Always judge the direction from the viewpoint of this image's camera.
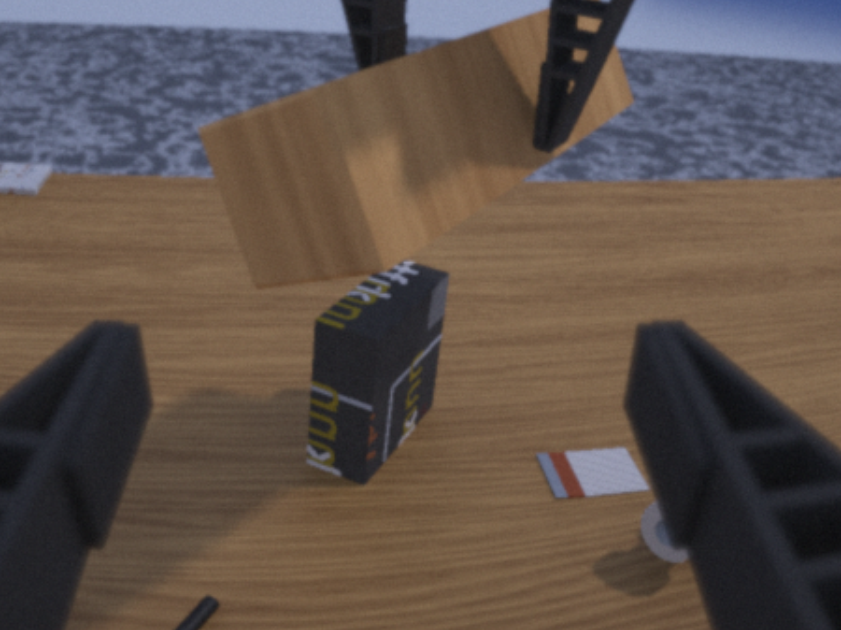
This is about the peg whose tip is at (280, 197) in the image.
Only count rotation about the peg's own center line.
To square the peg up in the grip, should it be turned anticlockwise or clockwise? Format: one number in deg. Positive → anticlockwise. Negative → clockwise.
-26
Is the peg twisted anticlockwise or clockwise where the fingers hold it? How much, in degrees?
26° anticlockwise
